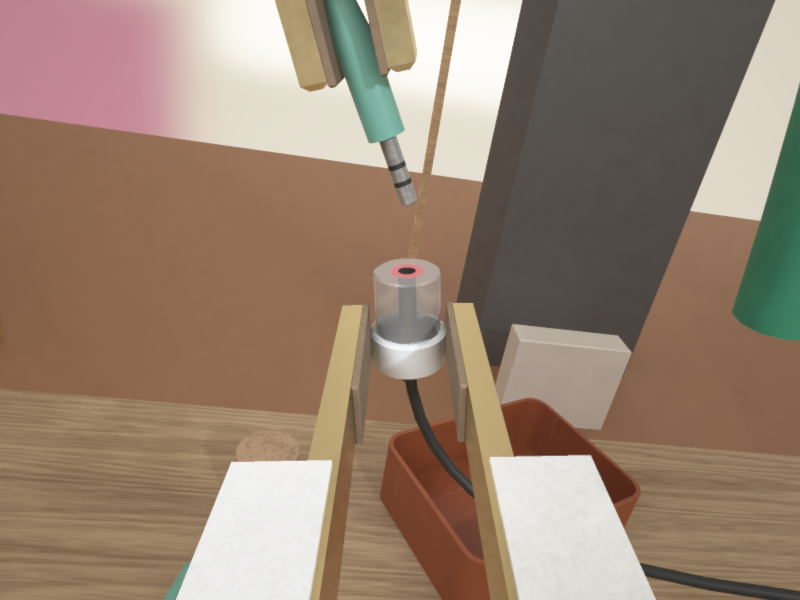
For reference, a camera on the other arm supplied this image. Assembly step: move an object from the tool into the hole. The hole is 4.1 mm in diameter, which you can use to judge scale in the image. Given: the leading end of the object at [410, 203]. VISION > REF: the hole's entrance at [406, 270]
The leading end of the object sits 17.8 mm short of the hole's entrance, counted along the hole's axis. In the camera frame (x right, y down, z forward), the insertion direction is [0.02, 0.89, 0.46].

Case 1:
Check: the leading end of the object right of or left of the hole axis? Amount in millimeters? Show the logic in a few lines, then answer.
Tip at [410, 203], hole at [406, 270]
Gap along the axis ≈ 17.8 mm
Pushed straight in, it lands at [411, 283]
Its miss has a component of 4.2 px right
Scale that way ≈ 4.49 px/mm
Offset = 4.2 / 4.49 = 0.9 mm
Answer: right, 0.9 mm
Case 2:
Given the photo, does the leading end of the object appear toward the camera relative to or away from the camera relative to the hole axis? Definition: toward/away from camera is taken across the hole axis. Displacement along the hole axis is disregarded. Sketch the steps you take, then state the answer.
Tip at [410, 203], hole at [406, 270]
Gap along the axis ≈ 17.8 mm
Pushed straight in, it lands at [411, 283]
Its miss has a component of 12.4 px toward the camera
Scale that way ≈ 1.9 px/mm
Offset = 12.4 / 1.9 = 6.5 mm
Answer: toward
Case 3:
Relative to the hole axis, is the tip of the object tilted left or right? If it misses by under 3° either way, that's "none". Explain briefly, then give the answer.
Tip at [410, 203]
30 mm back along its center line: [355, 47]
If it were straight, that would be at [407, 37]
The difference has a component of 51.7 px left
At about 5.7 px/mm, that's 51.7 / 5.7 = 9.1 mm
Its tail end leans asin(9.1 / 30) = 18° that way, so its tip points right
Answer: right
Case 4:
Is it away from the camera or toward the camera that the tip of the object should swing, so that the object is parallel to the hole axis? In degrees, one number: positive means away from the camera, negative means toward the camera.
0
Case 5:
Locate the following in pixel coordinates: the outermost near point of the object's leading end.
[410, 205]
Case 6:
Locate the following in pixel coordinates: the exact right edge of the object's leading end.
[415, 201]
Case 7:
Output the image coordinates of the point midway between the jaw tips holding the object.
[363, 76]
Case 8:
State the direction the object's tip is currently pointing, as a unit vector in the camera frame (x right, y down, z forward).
[0.32, 0.84, 0.44]
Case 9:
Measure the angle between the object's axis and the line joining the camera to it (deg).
73°
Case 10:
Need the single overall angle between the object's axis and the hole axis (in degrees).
18°
